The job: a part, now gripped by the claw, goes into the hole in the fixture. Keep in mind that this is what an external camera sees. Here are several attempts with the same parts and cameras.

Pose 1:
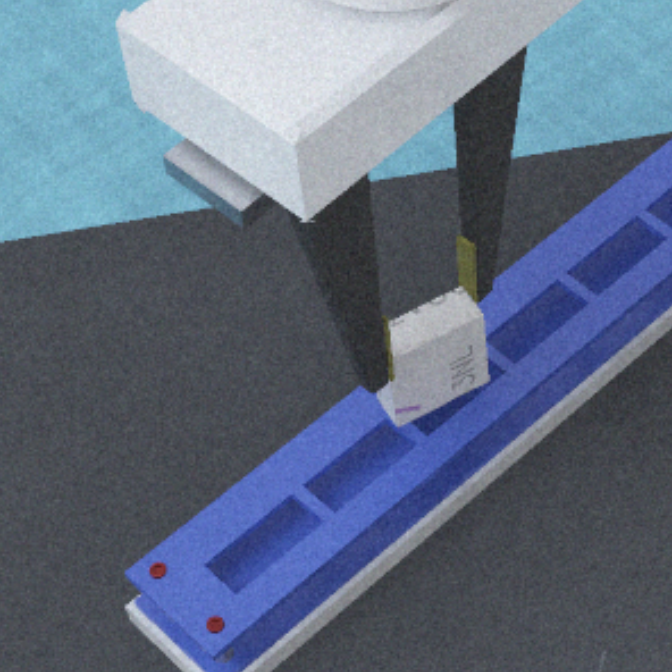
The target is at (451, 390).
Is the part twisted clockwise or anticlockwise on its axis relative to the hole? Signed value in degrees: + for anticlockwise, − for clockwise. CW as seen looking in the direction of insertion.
-15
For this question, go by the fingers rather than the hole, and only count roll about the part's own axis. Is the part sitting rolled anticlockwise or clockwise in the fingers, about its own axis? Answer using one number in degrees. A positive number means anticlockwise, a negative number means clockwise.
-18
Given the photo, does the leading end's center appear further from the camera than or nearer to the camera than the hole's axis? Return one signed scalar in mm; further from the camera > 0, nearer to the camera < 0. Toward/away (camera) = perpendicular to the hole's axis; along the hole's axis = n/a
-0.1
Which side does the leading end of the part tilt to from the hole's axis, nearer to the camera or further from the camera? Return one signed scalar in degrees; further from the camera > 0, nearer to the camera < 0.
1

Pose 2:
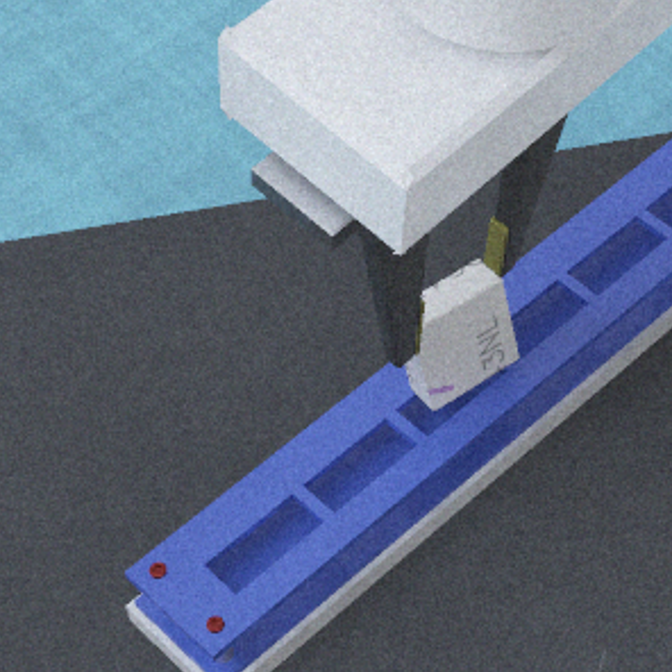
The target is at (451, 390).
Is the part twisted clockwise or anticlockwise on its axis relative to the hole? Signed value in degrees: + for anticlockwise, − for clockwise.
-10
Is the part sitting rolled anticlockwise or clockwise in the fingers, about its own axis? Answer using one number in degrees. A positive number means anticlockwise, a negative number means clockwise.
-13
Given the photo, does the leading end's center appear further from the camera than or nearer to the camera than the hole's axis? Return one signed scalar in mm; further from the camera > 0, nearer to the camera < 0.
3.5
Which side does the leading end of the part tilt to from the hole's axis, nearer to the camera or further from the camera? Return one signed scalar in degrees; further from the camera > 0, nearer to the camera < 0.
-7

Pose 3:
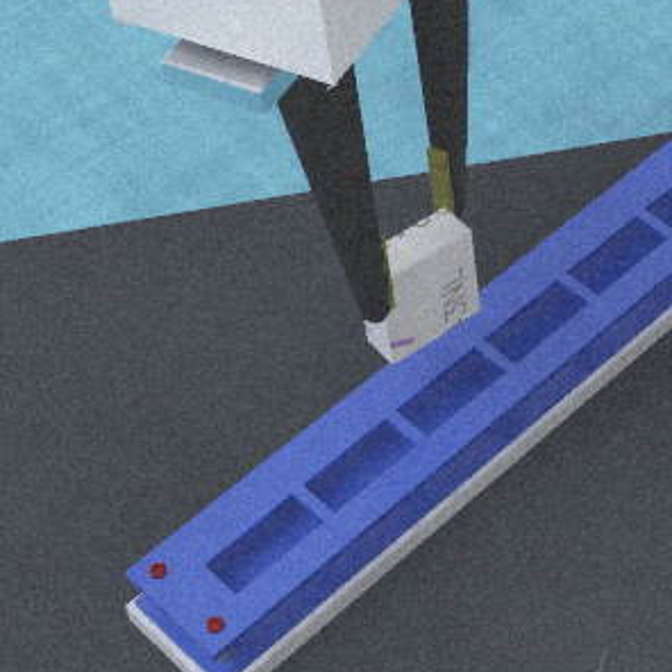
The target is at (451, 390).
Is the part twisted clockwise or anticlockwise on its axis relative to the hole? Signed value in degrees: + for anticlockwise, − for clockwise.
-7
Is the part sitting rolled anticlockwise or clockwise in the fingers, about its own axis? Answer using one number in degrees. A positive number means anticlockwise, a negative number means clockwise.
-24
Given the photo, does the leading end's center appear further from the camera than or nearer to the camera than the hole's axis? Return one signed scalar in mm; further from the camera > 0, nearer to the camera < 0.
2.1
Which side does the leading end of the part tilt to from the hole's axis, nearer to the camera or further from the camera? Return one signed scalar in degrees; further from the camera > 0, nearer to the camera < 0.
-4

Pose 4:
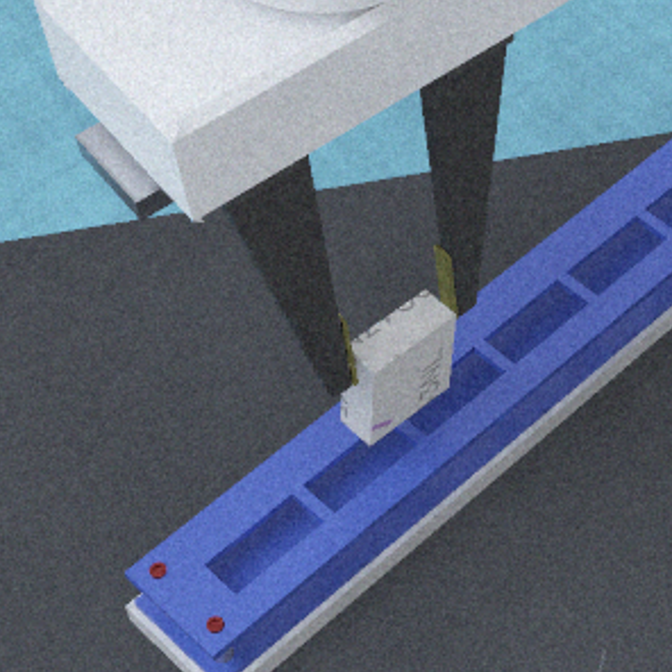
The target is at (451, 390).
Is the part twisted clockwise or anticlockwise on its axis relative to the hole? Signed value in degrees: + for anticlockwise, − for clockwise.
0
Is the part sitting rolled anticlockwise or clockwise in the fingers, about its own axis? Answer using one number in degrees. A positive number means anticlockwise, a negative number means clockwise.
7
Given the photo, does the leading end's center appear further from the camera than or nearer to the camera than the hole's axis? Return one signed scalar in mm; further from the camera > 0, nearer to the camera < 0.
-11.4
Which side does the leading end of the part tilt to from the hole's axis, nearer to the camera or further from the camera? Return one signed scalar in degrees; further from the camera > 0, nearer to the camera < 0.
-1
